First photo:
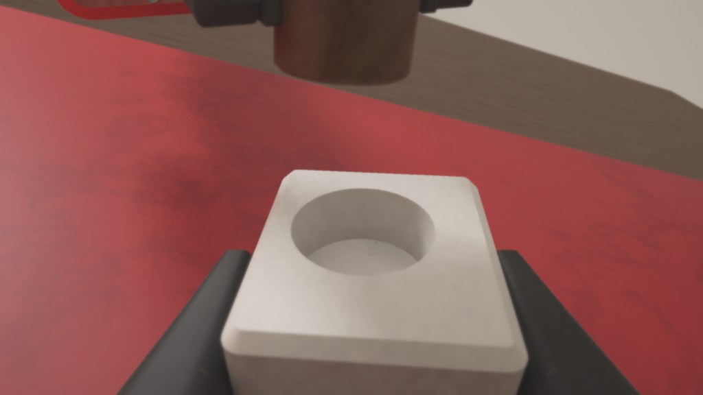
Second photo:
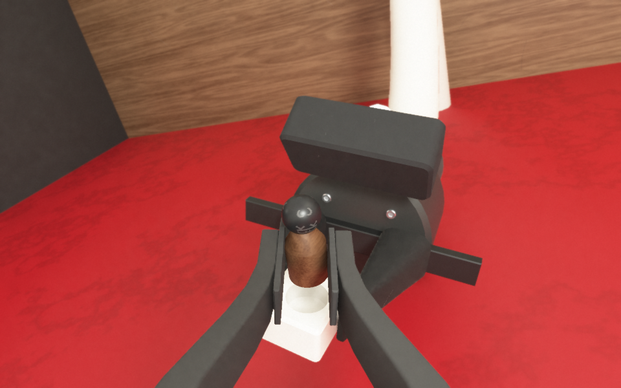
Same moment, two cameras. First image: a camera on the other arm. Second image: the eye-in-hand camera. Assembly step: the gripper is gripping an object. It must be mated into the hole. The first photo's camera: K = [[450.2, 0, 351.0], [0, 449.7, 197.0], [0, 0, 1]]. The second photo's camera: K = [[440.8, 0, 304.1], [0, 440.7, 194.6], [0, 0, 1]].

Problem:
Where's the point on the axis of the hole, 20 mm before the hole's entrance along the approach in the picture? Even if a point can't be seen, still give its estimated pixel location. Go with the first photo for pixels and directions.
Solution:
(367, 54)

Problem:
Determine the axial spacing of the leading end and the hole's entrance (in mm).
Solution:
17.1 mm

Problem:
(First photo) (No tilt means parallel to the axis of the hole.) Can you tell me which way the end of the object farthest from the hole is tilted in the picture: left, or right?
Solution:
Right

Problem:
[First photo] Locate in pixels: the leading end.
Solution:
(342, 69)

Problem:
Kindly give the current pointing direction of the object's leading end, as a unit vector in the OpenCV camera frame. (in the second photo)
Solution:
[0.09, 0.80, 0.59]

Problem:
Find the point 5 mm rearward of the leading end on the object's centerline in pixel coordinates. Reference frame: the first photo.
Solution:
(345, 19)

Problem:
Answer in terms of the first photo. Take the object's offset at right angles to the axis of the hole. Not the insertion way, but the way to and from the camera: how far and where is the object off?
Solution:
4.7 mm too far from the camera

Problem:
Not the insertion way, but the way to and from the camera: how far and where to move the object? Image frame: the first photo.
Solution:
4.7 mm closer to the camera

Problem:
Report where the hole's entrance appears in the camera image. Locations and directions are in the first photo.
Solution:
(363, 226)

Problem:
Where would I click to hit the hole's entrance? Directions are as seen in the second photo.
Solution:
(307, 296)

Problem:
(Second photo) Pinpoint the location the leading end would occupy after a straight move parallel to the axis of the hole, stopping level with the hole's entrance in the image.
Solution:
(308, 307)

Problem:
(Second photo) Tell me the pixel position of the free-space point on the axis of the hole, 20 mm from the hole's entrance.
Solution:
(307, 257)

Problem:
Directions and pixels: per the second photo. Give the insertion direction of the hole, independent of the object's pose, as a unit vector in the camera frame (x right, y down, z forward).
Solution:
[-0.01, 0.84, 0.54]

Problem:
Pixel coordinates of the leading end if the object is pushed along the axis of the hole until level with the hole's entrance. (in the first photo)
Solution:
(342, 203)

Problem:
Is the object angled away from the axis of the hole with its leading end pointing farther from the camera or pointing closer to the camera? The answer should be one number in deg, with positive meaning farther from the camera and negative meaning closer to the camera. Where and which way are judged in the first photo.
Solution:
-5

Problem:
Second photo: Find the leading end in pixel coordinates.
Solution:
(308, 273)

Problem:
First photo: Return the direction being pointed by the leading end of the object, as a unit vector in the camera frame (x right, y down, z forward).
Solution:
[-0.08, 0.88, 0.47]

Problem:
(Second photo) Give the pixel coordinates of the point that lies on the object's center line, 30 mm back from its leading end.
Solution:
(300, 207)

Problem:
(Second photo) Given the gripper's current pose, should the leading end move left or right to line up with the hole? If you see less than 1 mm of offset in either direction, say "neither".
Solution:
neither
